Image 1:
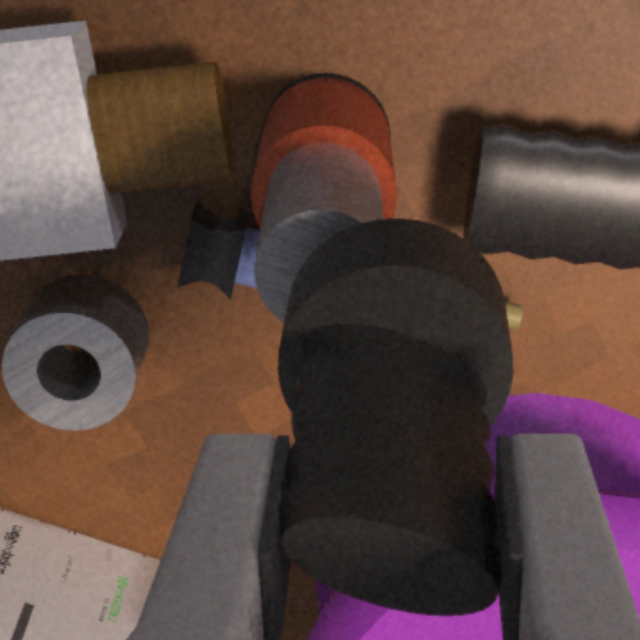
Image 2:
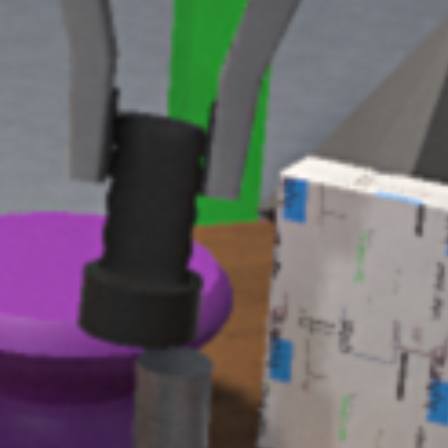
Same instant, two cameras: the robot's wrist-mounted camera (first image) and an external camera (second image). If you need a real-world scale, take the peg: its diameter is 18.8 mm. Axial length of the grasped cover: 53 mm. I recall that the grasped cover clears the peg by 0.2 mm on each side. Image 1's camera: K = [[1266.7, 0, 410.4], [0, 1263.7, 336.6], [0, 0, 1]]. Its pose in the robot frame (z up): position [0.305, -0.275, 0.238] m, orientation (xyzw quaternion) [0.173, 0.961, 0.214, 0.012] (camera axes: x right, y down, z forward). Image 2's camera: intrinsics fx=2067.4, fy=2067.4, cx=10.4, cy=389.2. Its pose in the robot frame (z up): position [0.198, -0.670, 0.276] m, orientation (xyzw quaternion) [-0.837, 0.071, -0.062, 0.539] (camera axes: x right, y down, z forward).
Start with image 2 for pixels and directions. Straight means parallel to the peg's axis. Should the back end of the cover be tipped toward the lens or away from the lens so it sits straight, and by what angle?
Toward the lens, 4.5°
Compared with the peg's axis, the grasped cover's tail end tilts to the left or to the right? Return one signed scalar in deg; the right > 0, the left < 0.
3.2
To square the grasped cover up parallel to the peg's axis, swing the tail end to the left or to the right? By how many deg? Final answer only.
3.2° left
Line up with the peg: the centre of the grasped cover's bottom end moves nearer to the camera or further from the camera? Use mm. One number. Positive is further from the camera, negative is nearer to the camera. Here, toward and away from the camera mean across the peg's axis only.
-5
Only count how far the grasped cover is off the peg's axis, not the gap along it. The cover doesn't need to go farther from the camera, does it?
No, it doesn't.
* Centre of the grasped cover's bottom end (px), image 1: [396, 317]
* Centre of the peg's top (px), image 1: [321, 273]
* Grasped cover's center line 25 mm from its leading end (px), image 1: [394, 415]
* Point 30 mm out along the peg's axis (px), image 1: [318, 366]
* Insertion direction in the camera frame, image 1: [-0.05, -0.42, 0.91]
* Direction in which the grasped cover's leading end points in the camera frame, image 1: [0.00, -0.49, 0.87]
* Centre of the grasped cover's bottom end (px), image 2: [136, 329]
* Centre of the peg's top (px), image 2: [175, 361]
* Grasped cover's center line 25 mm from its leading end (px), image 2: [148, 233]
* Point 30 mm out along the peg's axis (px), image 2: [182, 248]
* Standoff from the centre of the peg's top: 6 mm
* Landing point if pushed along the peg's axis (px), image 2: [135, 351]
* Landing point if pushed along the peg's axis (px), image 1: [394, 300]
